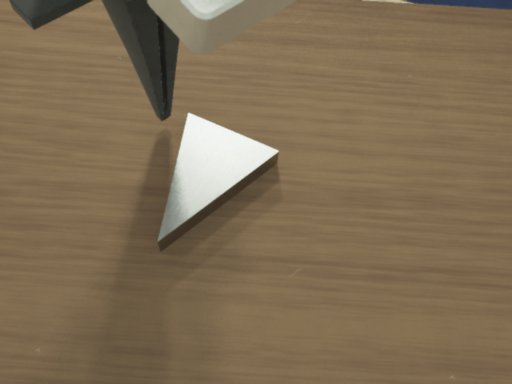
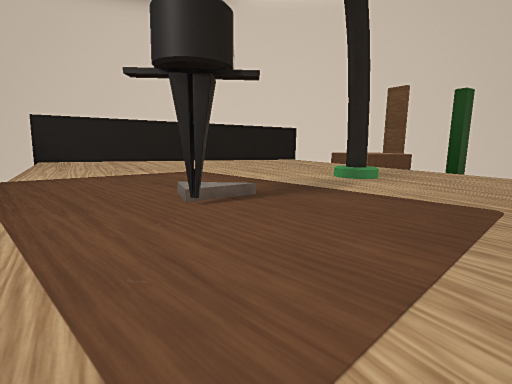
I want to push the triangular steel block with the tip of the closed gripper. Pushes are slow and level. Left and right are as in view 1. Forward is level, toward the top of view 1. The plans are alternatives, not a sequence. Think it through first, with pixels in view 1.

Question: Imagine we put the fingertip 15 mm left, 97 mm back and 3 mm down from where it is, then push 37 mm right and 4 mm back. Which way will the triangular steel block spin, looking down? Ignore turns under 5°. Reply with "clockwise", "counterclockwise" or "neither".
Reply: Center of mass: (210, 171)
Path: (124, 242) to (183, 249)
Looking along the push, its line passes 57 mm right of the center of mass.
Pushing on the right turns it counterclockwise.
Answer: counterclockwise

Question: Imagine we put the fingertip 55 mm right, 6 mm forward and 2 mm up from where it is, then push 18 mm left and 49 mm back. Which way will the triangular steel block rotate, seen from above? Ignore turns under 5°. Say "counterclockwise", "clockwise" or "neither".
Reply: Center of mass: (210, 171)
Path: (241, 110) to (212, 166)
The line of the push goes through the center of mass.
That leaves almost no lever to turn it.
Answer: neither

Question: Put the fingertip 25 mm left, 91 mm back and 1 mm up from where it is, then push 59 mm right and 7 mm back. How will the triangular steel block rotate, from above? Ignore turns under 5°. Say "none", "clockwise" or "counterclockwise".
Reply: Center of mass: (210, 171)
Path: (108, 228) to (204, 240)
Looking along the push, its line passes 52 mm right of the center of mass.
Pushing on the right turns it counterclockwise.
Answer: counterclockwise

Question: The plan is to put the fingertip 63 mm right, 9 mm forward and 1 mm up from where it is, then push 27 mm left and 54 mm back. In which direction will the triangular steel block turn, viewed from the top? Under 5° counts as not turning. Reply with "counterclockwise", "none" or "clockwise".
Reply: Center of mass: (210, 171)
Path: (252, 108) to (211, 169)
The line of the push goes through the center of mass.
That leaves almost no lever to turn it.
Answer: none

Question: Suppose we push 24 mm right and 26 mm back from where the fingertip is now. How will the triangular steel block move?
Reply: Center of mass: (210, 171)
Path: (163, 117) to (195, 147)
Looking along the push, its line passes 5 mm left of the center of mass.
Pushing on the left turns it clockwise.
Answer: It slides, and turns clockwise by about 15° (seen from above).
